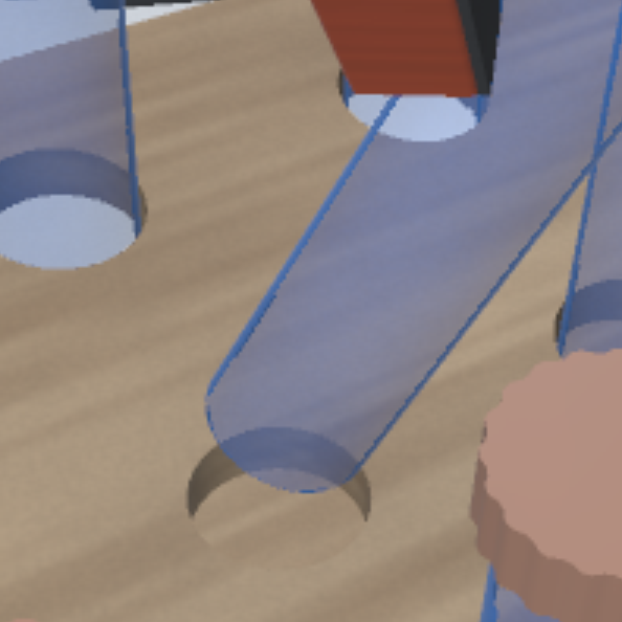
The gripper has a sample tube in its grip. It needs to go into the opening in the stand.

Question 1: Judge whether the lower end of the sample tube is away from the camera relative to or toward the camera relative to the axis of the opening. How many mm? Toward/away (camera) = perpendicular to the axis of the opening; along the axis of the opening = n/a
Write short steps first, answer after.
Tip at (285, 426), opening at (280, 496)
Gap along the axis ≈ 8.1 mm
Pushed straight in, it lands at (284, 476)
Its miss has a component of 20.0 px away from the camera
Scale that way ≈ 8.34 px/mm
Offset = 20.0 / 8.34 = 2.4 mm
Answer: Away, 2.4 mm
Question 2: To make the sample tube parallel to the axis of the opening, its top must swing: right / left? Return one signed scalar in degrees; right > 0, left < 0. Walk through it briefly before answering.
Tip at (285, 426)
50 mm back along its center line: (522, 88)
If it were straight, that would be at (290, 14)
The difference has a component of 233.9 px right
At about 13.76 px/mm, that's 233.9 / 13.76 = 17.0 mm
Its top leans asin(17.0 / 50) = 20° that way, so its tip points left
Answer: -20
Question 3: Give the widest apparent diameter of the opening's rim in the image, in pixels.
184 px
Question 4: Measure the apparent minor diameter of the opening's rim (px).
142 px
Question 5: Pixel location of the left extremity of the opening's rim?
(186, 495)
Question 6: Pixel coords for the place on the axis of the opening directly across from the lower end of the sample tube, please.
(280, 446)
